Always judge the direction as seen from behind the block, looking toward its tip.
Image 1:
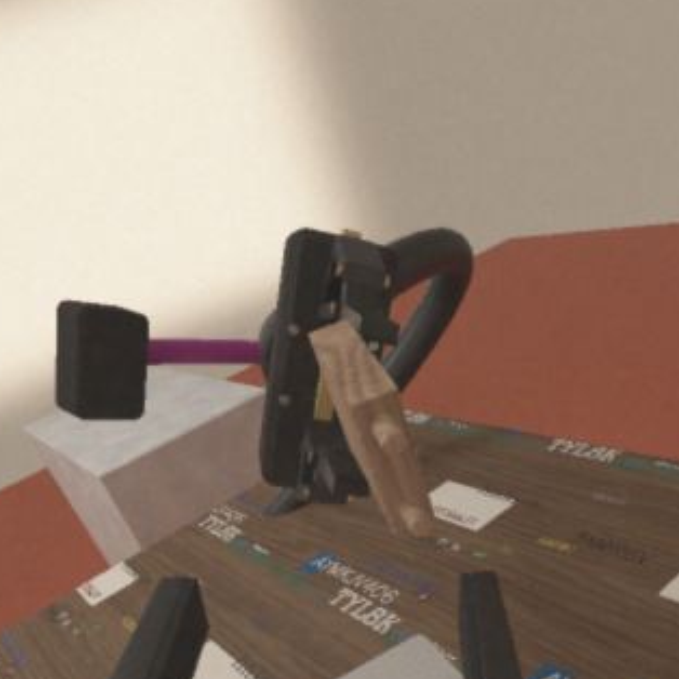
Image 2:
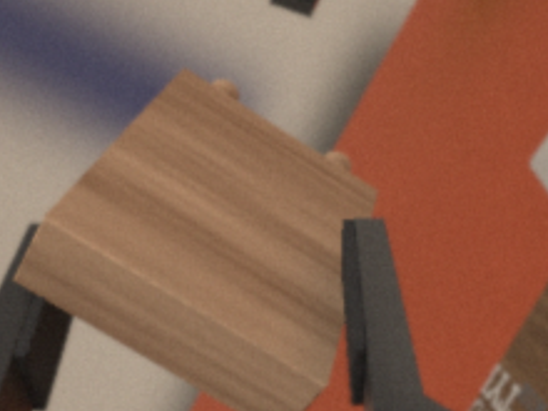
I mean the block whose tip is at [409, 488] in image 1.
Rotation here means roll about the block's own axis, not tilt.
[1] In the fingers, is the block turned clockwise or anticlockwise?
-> clockwise
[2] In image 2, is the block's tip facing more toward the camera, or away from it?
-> away
